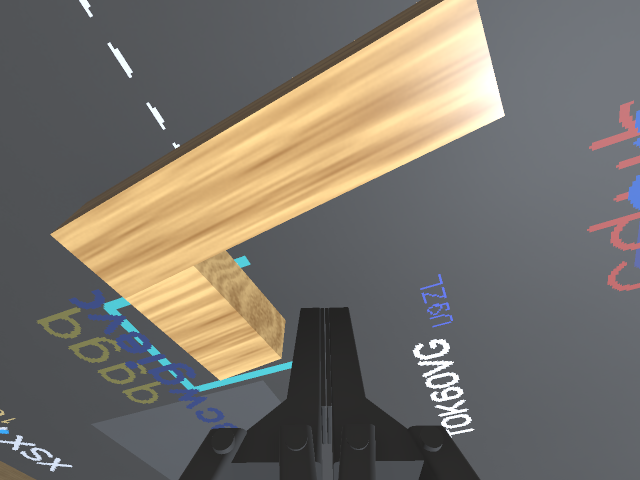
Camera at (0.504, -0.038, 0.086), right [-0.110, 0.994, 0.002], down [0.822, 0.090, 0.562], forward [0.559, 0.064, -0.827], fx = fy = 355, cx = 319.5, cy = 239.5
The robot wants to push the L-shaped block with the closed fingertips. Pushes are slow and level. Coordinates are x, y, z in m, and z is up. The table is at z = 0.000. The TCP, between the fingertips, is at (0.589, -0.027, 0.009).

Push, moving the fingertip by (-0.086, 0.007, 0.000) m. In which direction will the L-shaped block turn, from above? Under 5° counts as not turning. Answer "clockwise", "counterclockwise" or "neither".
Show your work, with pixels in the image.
The push goes from (324, 327) to (418, 8).
In the image, it goes mostly up.
The center of mass is at (244, 217).
The push's line passes right of the center of mass.
Pushing up, right of the center of mass, turns it counterclockwise.
Answer: counterclockwise

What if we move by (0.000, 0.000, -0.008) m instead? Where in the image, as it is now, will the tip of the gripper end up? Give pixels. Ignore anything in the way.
(324, 309)
